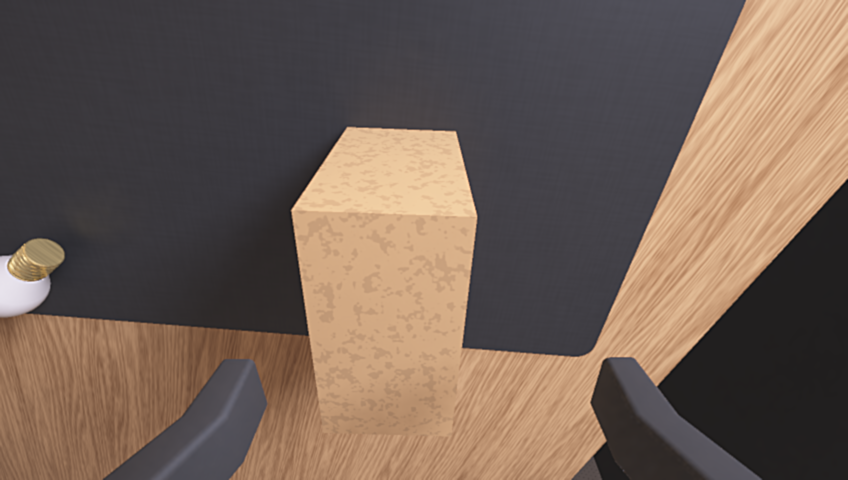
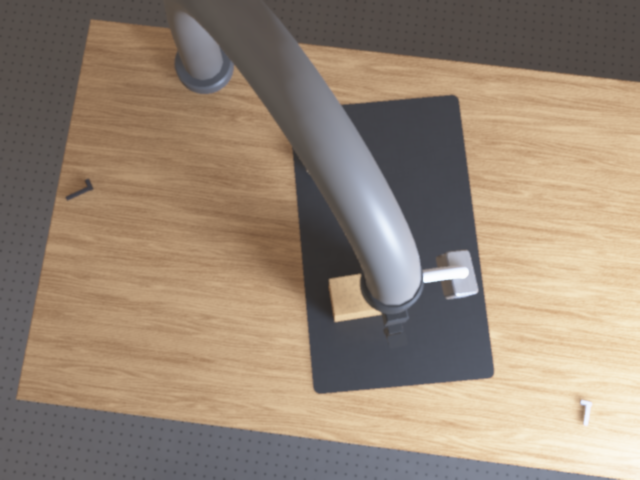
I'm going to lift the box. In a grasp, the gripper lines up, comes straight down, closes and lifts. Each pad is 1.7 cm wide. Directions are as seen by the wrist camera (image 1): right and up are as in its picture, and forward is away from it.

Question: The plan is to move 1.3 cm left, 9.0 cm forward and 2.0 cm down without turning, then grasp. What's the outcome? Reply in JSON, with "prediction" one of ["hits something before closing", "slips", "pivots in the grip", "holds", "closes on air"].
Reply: {"prediction": "holds"}
